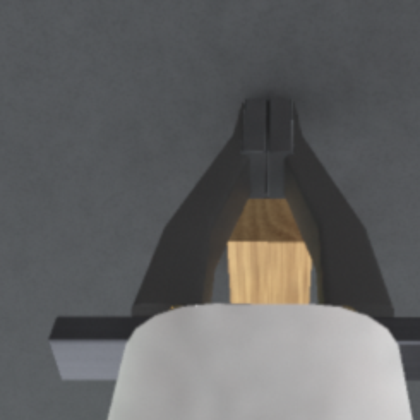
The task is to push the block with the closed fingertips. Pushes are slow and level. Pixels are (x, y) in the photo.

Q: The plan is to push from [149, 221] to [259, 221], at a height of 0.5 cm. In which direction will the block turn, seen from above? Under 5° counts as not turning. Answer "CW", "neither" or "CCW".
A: CW
